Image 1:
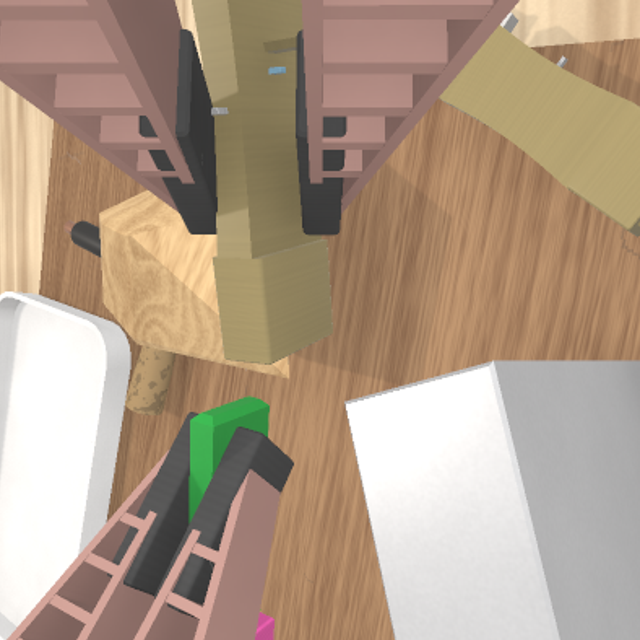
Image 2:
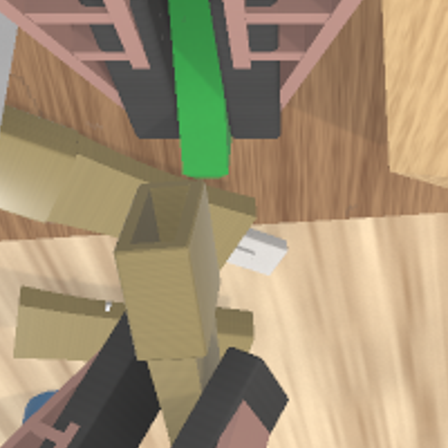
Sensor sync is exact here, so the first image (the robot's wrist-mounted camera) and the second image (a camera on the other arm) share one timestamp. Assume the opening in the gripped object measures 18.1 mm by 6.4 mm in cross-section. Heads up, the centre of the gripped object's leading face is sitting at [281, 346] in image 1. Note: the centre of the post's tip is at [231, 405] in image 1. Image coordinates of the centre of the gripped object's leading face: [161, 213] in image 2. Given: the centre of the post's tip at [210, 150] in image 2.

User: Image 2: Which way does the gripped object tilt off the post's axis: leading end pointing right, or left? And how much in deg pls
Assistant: left, 4 deg
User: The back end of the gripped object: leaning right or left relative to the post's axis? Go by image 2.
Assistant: right
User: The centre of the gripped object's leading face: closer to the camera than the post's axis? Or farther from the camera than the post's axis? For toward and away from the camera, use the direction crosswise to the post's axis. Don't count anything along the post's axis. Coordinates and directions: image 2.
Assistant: farther
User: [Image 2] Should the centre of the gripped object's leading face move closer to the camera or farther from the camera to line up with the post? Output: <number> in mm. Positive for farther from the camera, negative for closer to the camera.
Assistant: -5.3
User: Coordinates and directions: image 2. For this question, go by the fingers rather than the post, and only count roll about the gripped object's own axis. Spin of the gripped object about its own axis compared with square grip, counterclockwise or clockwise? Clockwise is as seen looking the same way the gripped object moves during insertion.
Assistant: clockwise
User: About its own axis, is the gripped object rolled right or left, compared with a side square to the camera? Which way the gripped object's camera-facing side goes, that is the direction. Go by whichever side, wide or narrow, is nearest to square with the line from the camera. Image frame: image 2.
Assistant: left
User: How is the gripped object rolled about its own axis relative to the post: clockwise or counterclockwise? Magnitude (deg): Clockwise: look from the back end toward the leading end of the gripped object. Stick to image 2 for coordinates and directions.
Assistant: counterclockwise, 2 deg
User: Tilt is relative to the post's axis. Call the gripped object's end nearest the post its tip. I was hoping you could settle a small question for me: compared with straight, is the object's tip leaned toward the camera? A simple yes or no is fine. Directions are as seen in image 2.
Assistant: No
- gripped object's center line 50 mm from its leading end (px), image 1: [255, 58]
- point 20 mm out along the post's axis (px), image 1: [234, 305]
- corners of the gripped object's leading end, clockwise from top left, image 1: [222, 360], [290, 329], [334, 333], [270, 365]
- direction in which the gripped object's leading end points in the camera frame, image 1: [0.07, 0.94, 0.33]
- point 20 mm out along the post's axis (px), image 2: [217, 269]
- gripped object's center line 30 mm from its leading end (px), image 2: [191, 375]
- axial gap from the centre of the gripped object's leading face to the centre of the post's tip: 12.8 mm
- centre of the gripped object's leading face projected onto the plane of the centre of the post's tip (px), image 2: [153, 135]
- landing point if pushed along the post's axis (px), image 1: [278, 409]
